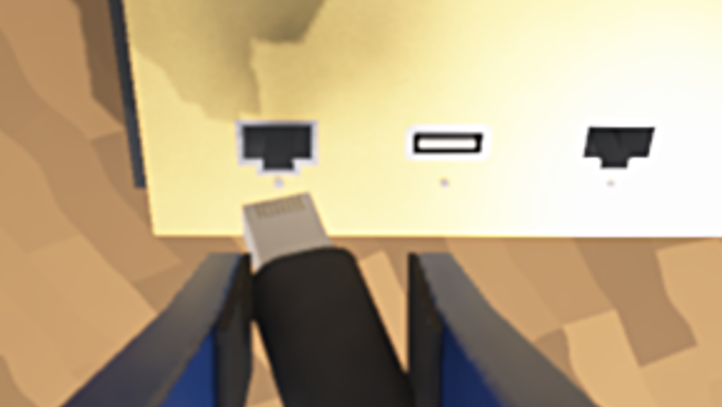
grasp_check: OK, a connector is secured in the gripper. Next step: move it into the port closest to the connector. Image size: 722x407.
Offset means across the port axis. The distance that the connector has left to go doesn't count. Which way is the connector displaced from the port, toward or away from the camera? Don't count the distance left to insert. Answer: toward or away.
away
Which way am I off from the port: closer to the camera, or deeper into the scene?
Deeper into the scene.
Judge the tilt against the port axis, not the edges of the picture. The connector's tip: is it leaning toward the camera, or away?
toward
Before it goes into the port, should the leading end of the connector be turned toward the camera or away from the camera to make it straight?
away
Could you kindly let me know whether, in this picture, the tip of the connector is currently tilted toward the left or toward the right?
The tip is tilted toward the left.
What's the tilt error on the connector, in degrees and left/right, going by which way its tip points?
18° left
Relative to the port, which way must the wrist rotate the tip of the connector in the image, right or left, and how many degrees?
Right, 18 degrees
